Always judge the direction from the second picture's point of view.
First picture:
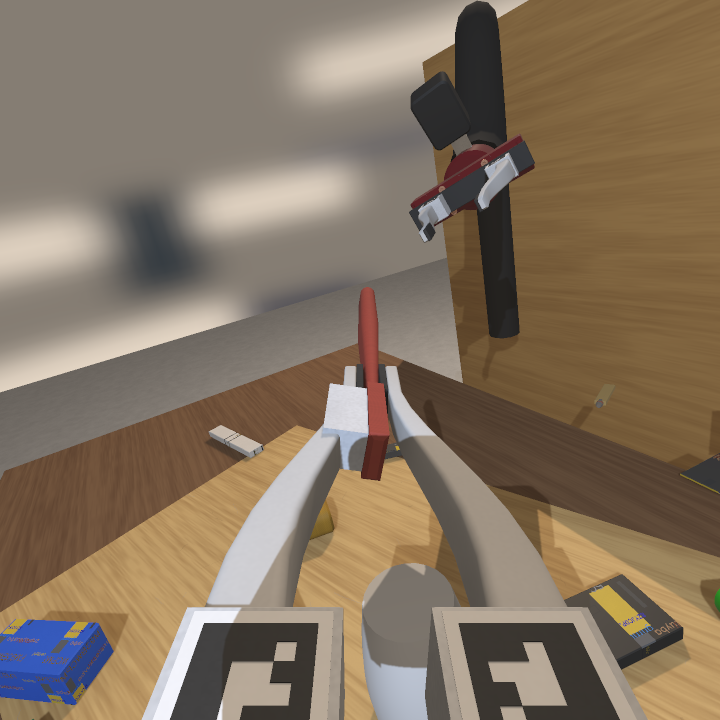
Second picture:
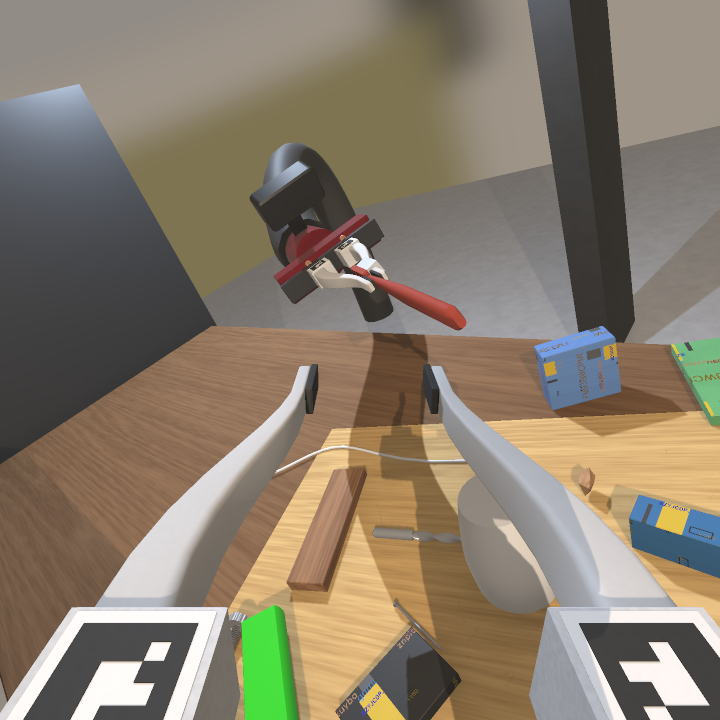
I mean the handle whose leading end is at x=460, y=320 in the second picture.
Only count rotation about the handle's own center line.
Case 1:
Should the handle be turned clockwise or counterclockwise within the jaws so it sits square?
Clockwise

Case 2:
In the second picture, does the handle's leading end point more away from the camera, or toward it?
Toward

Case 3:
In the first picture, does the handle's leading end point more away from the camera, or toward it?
Away

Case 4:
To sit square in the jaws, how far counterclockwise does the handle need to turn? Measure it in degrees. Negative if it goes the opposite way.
-9
